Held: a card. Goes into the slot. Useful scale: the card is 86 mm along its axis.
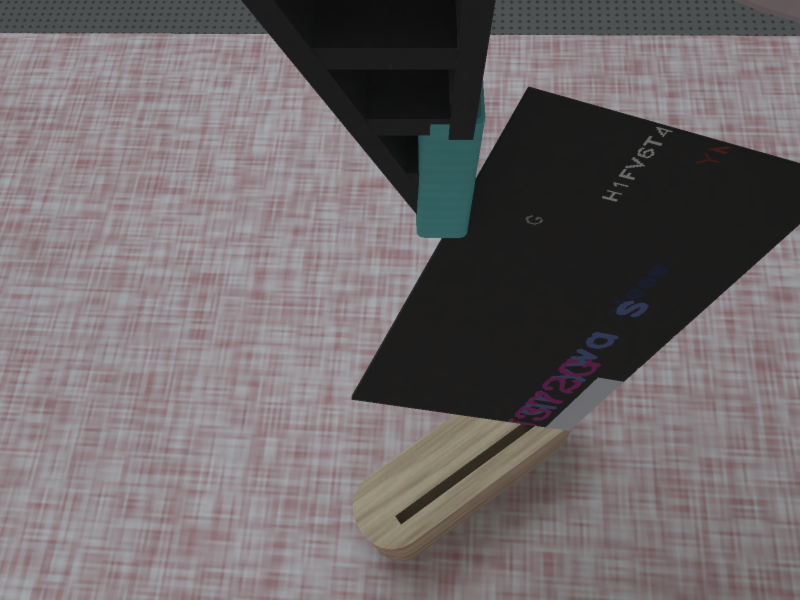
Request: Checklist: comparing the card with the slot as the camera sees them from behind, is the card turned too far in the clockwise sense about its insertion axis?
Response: Yes
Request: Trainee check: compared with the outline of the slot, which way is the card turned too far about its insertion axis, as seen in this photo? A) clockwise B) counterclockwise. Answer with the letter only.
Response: A
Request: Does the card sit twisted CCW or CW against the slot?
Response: It sits twisted 35° CW.
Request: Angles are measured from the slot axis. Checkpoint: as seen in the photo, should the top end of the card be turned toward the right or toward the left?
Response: left
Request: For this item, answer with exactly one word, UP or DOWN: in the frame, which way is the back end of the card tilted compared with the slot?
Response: UP
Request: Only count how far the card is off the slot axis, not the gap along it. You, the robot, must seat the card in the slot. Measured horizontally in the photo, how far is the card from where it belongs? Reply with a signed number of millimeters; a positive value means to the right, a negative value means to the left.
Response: -4.1 mm
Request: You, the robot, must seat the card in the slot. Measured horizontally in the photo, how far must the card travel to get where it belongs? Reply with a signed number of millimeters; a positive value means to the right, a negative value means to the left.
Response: +4.1 mm
